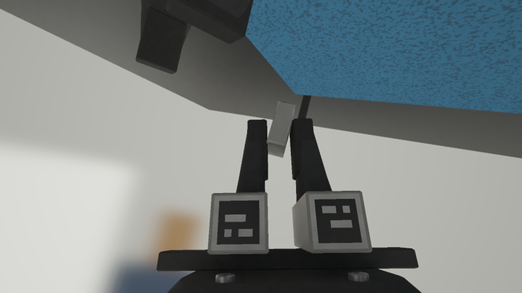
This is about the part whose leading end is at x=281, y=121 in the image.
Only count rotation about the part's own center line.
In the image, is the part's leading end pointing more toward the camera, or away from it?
Toward
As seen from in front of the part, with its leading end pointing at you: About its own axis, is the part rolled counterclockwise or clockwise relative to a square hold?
Clockwise
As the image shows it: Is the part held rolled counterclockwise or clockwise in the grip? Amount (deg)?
Clockwise, 17 degrees
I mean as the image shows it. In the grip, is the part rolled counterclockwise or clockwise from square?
Clockwise
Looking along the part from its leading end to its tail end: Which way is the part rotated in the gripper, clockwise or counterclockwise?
Clockwise
